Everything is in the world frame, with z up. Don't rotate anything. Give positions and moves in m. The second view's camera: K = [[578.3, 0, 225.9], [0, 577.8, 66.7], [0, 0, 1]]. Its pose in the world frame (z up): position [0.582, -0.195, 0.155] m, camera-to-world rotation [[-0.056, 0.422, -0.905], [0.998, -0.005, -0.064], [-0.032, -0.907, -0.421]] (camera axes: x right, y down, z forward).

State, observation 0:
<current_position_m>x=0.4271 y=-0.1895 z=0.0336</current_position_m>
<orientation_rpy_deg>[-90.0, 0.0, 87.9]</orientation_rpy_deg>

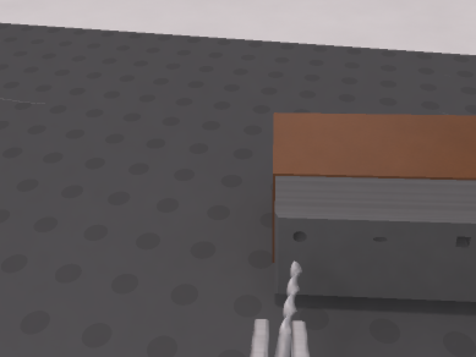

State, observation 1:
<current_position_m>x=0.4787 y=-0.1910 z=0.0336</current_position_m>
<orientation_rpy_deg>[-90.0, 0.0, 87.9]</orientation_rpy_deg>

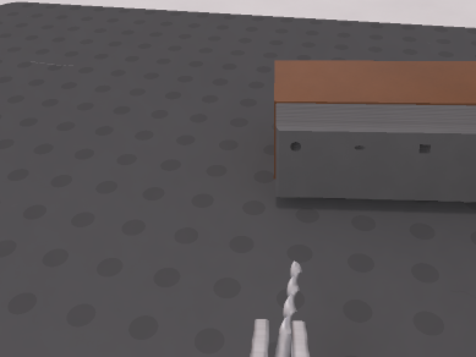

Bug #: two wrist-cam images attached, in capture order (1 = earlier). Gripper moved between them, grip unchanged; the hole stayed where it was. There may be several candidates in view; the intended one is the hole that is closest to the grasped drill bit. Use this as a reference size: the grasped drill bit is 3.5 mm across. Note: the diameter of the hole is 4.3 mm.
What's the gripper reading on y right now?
-0.1910 m
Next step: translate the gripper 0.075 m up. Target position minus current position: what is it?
x=0.0000 y=0.0000 z=0.0750
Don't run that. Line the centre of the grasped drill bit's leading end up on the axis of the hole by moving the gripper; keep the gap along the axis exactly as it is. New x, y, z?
x=0.4787 y=-0.1899 z=0.0341
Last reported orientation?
[-90.0, 0.0, 87.9]
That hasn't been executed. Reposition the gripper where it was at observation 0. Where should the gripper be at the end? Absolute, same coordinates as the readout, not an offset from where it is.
x=0.4271 y=-0.1895 z=0.0336
